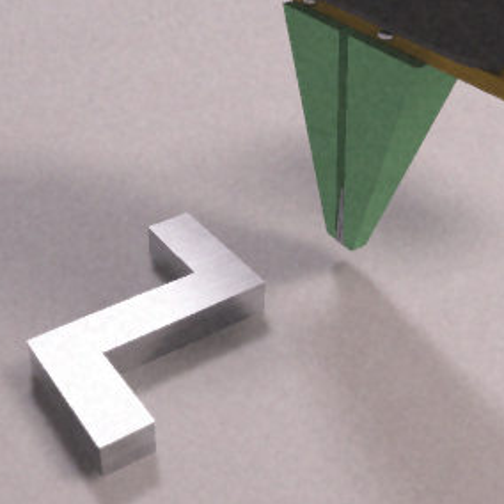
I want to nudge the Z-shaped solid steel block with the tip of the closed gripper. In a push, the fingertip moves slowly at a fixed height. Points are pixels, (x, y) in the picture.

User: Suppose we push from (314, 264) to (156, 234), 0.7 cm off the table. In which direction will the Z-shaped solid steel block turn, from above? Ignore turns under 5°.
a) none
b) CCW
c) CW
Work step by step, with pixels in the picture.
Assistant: In the picture, it goes mostly left.
The center of mass is at (151, 325).
The push's line passes above the center of mass.
Pushing left, above the center of mass, turns it counterclockwise.
Answer: b
